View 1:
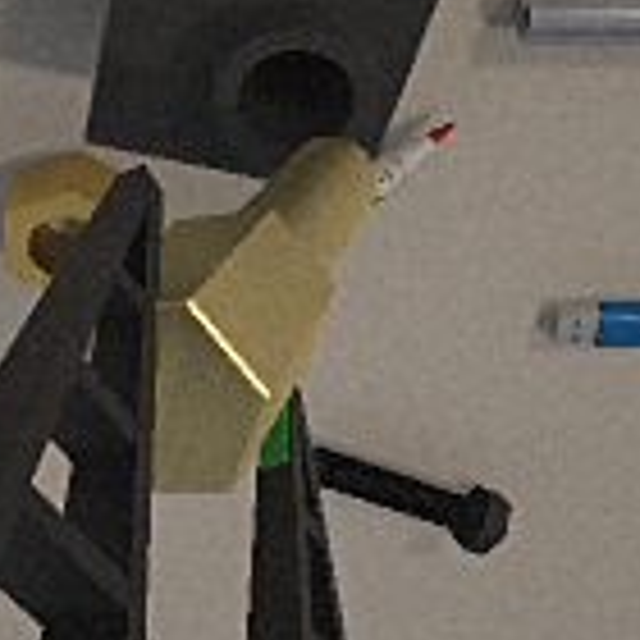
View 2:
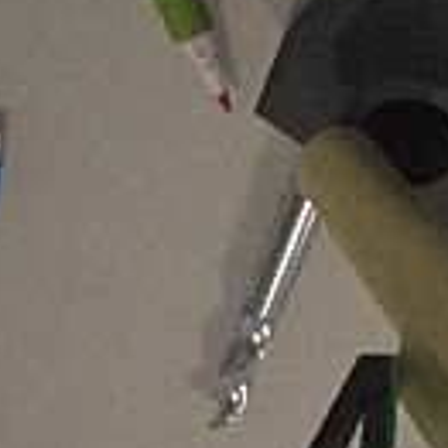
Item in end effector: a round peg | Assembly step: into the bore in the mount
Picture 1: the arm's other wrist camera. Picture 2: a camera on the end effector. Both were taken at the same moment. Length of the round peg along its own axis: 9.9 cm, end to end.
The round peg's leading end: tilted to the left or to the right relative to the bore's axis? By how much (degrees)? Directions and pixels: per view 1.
Right, 14°
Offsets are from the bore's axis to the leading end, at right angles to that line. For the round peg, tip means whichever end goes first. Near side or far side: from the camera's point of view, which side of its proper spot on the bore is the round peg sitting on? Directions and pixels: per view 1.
Far side
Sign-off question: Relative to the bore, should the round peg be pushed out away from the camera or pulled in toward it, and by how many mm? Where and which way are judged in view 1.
In toward the camera, 14.1 mm
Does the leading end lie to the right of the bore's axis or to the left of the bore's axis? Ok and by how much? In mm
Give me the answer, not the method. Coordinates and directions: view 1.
Right, 5.8 mm
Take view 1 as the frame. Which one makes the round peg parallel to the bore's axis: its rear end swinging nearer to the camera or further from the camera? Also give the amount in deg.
Further, 23°
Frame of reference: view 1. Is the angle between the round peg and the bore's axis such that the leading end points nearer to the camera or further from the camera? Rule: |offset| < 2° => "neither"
Further
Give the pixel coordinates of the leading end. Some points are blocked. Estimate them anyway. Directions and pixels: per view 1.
(334, 178)
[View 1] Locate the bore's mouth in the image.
(296, 100)
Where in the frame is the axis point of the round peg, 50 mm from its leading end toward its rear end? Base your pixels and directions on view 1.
(265, 265)
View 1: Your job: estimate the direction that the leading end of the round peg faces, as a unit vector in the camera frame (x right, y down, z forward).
[0.39, -0.37, 0.85]
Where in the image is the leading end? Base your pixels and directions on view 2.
(332, 161)
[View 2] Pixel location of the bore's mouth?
(408, 144)
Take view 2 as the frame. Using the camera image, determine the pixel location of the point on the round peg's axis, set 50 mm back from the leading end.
(435, 294)
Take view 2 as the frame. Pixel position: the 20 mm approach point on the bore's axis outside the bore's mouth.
(403, 200)
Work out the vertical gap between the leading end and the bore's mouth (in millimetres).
6.0 mm
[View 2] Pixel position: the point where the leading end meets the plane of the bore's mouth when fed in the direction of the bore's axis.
(336, 145)
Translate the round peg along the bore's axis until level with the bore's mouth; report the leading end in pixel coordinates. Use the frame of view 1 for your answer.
(332, 159)
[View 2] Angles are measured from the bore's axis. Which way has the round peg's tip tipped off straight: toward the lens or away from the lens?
Away from the lens, by 10°.
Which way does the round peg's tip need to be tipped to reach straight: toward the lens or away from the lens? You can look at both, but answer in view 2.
Toward the lens, by 10°.
